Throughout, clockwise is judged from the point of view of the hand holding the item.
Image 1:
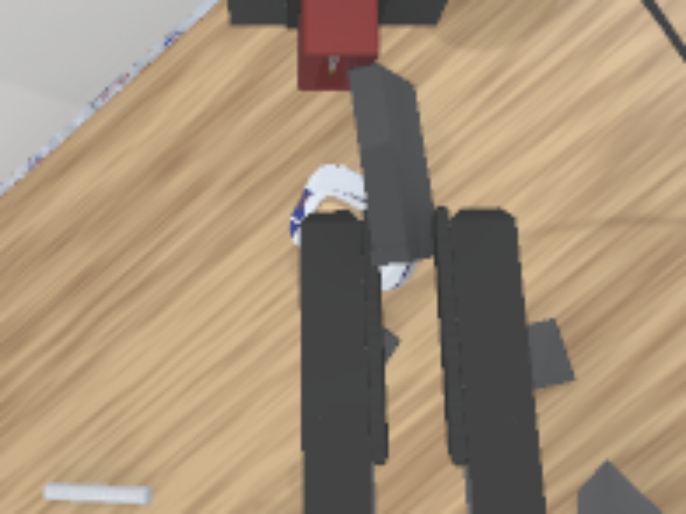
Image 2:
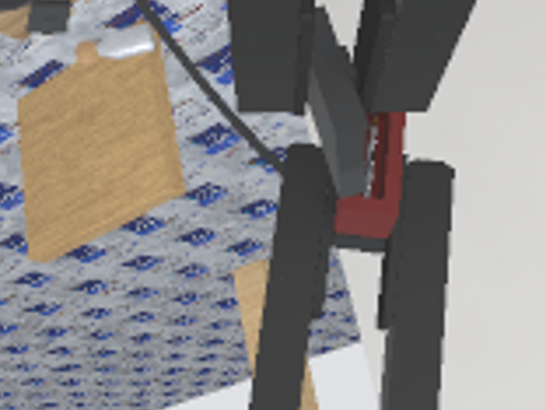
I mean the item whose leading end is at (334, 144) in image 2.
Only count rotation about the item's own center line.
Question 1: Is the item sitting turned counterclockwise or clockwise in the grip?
counterclockwise

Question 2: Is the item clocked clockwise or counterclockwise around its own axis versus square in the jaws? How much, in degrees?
counterclockwise, 14°
